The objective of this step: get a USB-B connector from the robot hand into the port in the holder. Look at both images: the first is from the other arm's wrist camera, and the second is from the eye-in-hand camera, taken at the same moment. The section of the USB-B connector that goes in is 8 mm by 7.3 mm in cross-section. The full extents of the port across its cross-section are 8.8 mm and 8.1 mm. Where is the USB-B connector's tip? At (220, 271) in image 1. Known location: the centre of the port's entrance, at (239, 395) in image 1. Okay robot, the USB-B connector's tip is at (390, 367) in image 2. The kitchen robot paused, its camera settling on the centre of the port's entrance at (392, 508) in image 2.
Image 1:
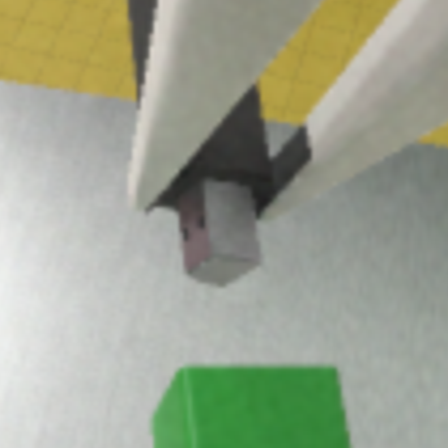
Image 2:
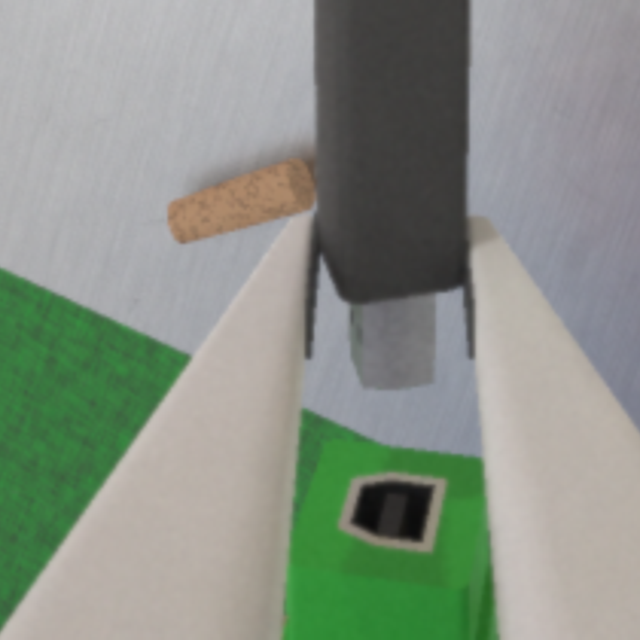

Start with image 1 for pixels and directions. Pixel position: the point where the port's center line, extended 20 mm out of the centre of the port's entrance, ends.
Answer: (220, 255)
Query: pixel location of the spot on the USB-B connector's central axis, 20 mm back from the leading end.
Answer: (203, 144)
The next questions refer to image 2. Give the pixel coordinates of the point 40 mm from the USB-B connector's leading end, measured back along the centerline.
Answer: (390, 10)
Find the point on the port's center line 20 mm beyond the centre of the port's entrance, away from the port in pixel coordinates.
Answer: (392, 348)
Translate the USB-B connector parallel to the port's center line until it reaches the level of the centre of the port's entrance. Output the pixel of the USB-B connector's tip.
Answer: (390, 507)
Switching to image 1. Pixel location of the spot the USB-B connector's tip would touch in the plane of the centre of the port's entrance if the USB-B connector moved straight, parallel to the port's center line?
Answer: (237, 395)
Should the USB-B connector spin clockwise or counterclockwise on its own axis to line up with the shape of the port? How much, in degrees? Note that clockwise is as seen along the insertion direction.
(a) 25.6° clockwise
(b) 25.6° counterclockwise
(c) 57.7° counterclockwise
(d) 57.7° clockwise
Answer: a
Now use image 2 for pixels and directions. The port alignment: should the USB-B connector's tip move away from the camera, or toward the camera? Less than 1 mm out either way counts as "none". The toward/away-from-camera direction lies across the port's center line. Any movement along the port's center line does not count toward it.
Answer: none
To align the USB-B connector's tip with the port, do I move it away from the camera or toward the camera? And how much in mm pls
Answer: Toward, 0.2 mm
